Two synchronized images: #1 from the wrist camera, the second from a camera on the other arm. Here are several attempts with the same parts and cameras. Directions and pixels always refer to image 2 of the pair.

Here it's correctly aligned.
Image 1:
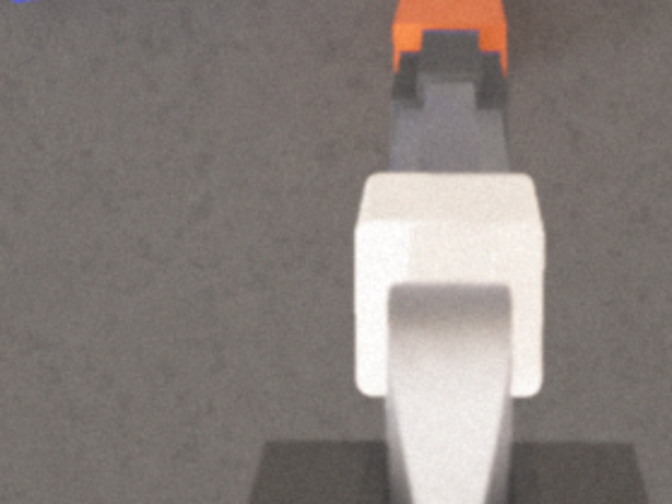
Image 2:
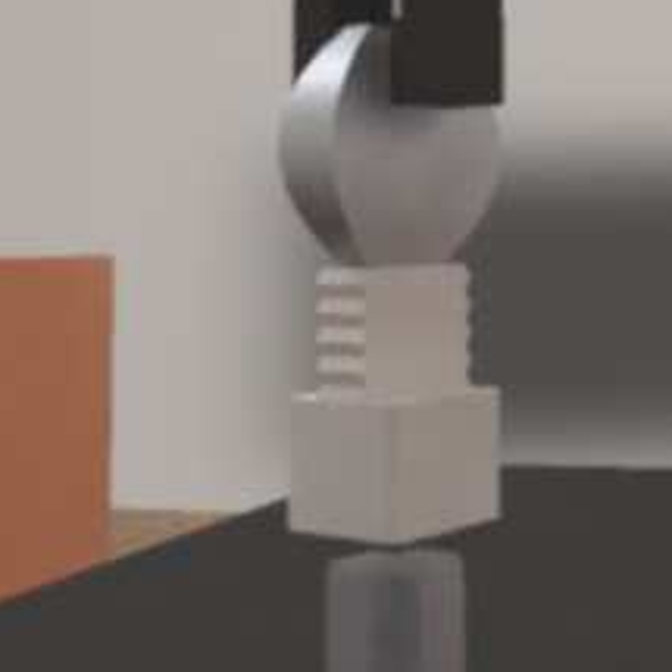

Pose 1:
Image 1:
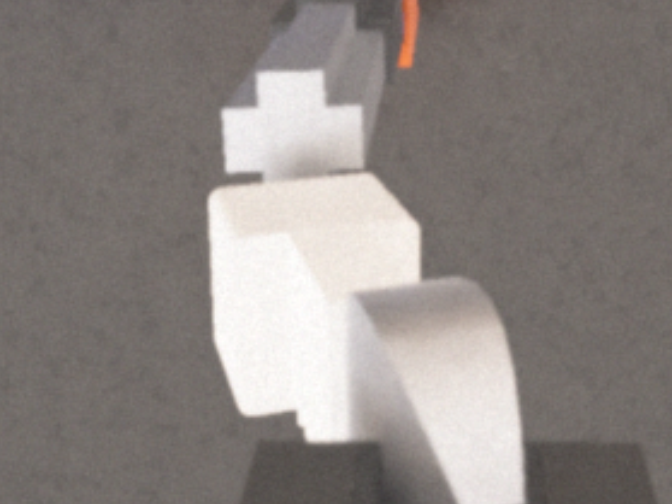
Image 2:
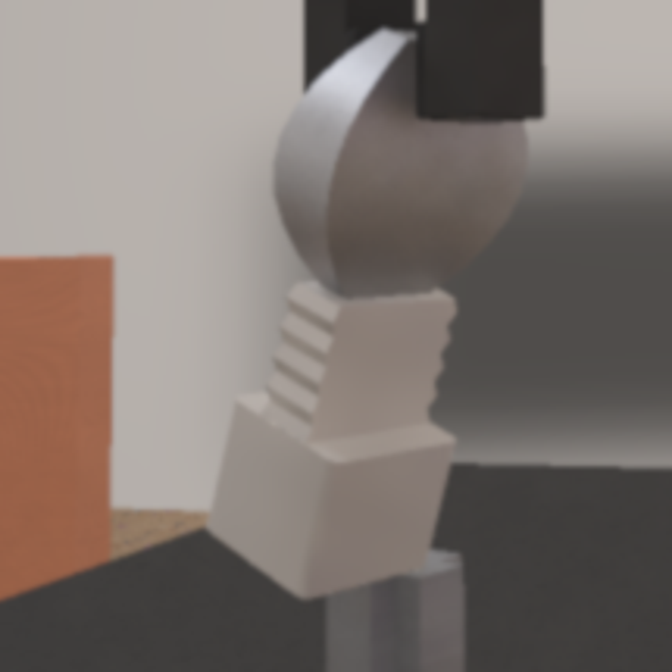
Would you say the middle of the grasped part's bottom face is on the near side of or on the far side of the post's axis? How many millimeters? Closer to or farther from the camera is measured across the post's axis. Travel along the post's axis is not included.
13.0 mm to the near side
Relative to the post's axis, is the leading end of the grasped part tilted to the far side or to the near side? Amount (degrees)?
15° to the far side
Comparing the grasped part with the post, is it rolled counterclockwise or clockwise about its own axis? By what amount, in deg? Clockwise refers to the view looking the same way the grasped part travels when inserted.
2° clockwise
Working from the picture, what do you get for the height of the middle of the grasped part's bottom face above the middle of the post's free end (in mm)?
6.4
